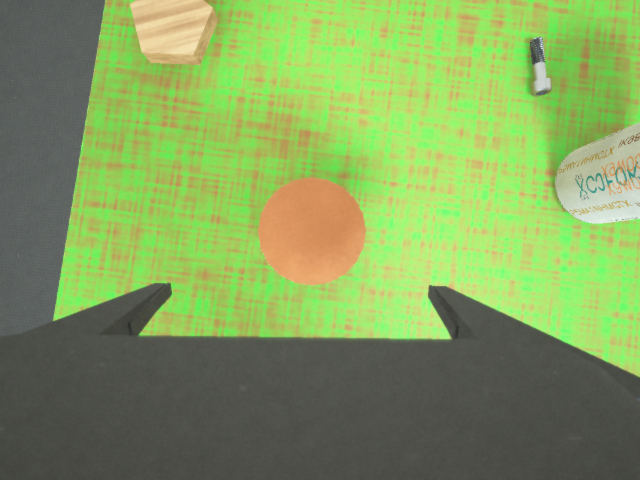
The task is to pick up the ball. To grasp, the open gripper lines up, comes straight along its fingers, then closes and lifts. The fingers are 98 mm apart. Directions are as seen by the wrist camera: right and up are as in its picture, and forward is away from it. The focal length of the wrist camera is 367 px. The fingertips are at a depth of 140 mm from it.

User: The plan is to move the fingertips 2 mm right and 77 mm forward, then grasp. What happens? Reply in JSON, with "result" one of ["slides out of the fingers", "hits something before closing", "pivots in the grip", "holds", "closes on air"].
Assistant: {"result": "slides out of the fingers"}
